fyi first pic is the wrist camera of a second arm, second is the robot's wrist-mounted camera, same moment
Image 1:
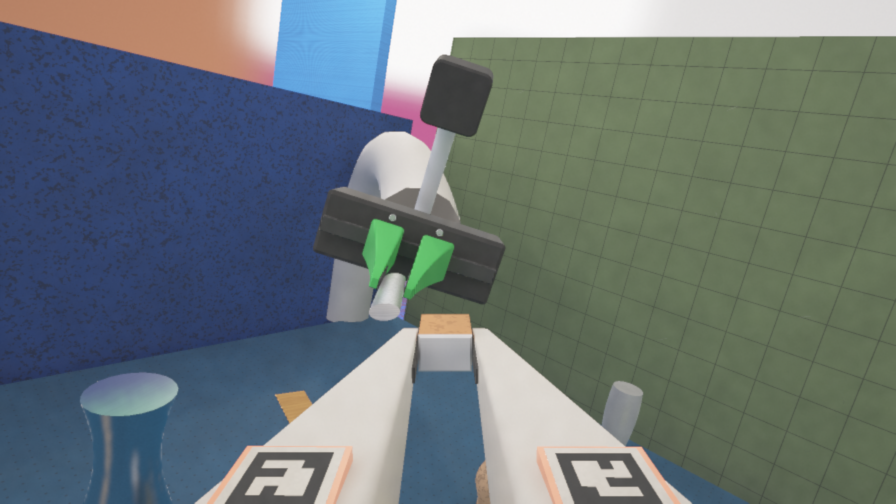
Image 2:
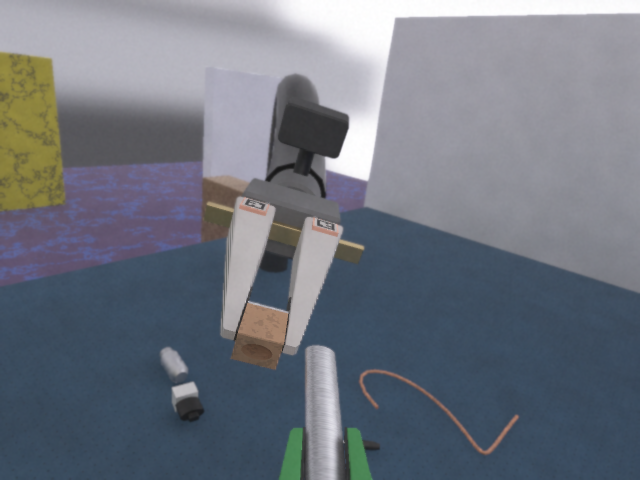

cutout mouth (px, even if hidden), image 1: (445, 330)
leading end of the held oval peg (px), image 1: (384, 311)
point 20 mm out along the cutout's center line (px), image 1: (445, 314)
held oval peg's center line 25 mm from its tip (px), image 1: (389, 297)
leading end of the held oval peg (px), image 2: (320, 353)
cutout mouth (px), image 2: (256, 352)
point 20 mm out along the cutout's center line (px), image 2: (248, 388)
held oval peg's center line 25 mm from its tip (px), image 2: (322, 403)
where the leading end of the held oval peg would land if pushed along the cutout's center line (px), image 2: (320, 352)
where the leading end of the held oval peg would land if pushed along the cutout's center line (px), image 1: (384, 312)
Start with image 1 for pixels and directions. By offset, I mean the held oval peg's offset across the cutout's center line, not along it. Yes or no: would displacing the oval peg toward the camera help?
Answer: No
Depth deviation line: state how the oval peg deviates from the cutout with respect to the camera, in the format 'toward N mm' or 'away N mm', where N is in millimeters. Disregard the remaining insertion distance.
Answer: toward 2.5 mm
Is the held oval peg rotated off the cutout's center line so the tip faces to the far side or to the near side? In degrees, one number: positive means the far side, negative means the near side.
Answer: -3
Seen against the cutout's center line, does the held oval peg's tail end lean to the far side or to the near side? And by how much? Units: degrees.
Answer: 3° to the far side
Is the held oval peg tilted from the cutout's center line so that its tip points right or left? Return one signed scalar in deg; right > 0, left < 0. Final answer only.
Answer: 2
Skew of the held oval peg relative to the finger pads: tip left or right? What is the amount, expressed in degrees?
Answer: 2° right
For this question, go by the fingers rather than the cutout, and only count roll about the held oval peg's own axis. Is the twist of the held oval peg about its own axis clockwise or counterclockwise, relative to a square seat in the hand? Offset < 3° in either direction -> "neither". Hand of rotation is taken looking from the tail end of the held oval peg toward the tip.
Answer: clockwise
